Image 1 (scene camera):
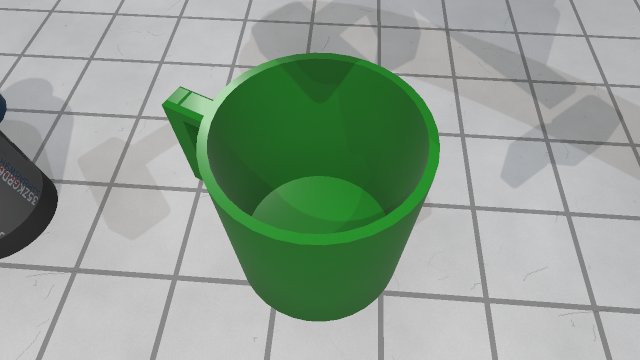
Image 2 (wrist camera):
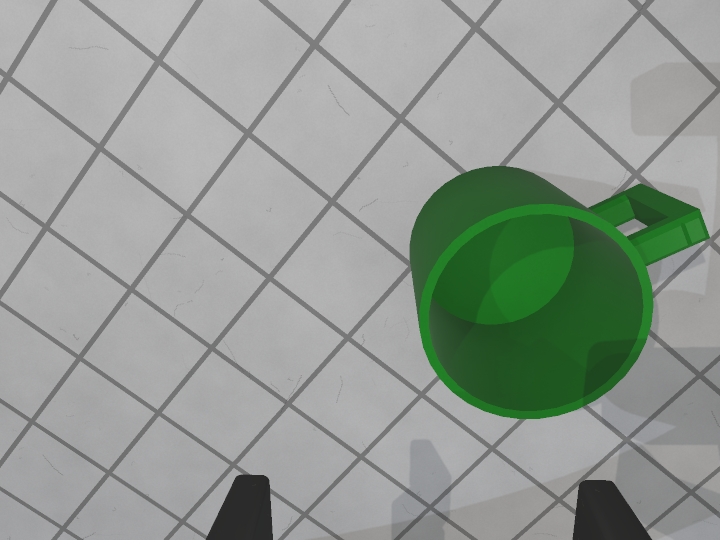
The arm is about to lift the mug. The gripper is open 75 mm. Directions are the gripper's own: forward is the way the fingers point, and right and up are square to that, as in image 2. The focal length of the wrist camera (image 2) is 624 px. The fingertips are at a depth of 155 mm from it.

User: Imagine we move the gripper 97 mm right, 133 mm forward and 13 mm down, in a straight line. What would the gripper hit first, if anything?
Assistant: The mug

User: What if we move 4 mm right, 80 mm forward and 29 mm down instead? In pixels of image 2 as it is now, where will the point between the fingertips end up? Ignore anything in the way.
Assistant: (417, 438)

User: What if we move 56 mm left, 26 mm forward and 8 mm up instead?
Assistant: (220, 427)
